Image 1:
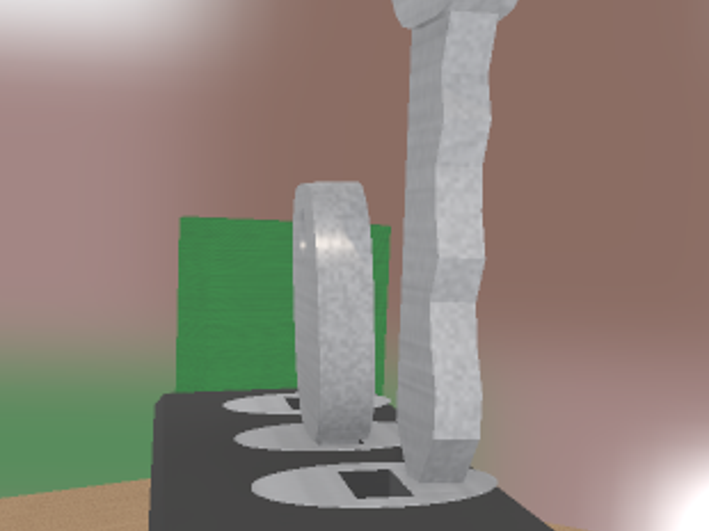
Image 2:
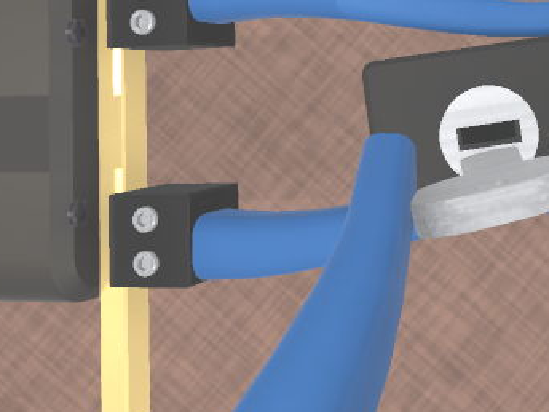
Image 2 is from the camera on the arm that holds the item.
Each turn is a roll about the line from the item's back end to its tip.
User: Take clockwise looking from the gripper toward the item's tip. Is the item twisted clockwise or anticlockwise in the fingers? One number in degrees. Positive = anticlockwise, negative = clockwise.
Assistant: +14
